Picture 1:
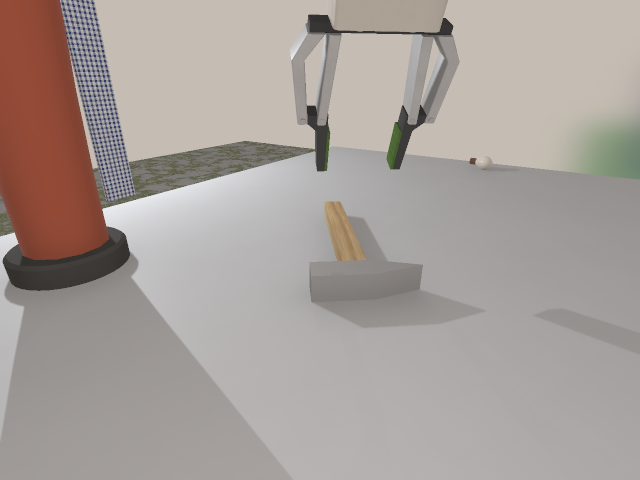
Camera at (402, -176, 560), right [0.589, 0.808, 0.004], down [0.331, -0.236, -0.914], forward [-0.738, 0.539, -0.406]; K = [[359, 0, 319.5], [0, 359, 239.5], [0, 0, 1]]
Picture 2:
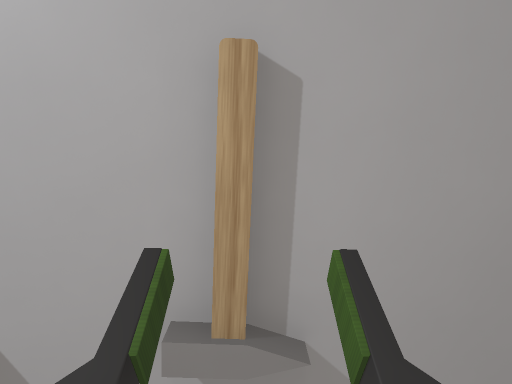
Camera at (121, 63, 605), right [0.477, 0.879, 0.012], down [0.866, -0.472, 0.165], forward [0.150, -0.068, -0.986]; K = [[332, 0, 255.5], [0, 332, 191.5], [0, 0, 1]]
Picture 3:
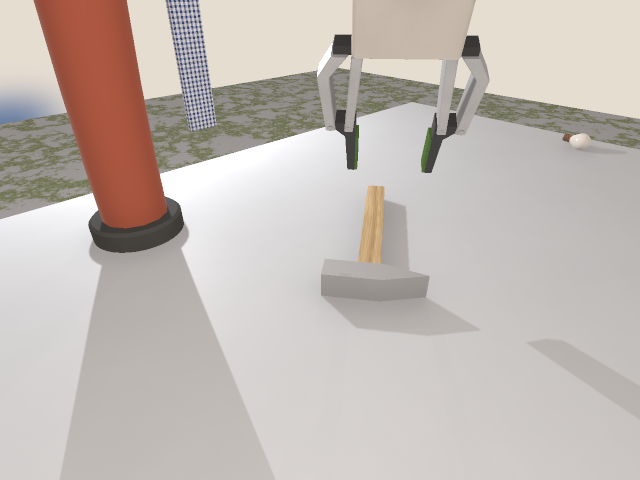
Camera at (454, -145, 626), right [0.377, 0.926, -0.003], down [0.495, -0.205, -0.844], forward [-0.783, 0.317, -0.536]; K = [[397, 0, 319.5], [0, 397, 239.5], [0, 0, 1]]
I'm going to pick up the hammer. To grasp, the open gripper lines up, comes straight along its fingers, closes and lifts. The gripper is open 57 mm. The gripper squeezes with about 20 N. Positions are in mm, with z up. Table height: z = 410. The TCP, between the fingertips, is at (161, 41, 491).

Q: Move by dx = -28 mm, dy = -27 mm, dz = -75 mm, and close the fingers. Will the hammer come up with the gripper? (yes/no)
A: no
